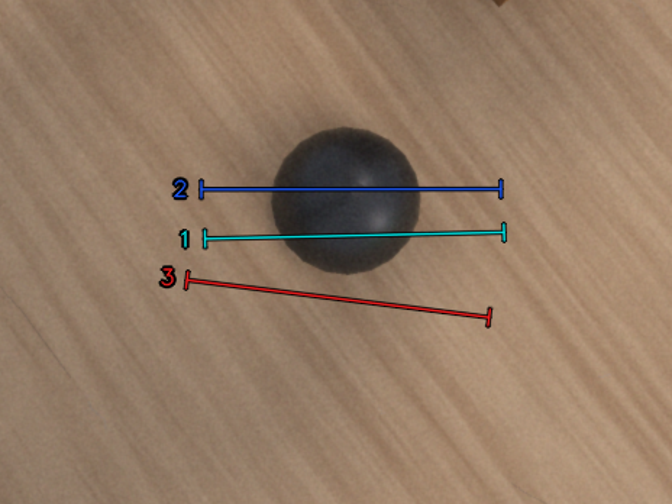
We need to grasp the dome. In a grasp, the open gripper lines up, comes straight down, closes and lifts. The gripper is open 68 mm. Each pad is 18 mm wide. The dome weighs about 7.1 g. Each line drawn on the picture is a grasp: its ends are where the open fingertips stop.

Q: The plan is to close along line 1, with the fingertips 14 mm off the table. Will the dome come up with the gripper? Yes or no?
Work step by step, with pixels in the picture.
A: Open fingertips: (204, 238) and (504, 232)
Way in: clear.
The fingers overlap it by 4 mm from their tips.
They meet a corner or a slope.
That's too steep for friction to hold.
Answer: No
